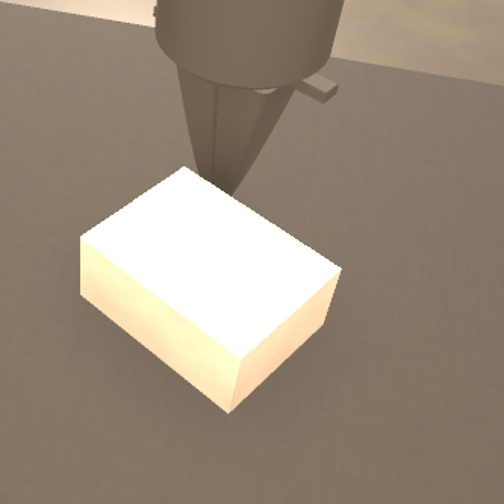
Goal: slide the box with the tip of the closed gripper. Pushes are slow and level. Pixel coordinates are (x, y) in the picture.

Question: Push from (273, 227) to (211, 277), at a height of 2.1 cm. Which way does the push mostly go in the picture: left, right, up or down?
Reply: left

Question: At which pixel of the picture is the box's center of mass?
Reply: (204, 282)

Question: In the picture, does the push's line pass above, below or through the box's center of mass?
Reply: Through it

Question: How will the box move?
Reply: It slides along with almost no turn.
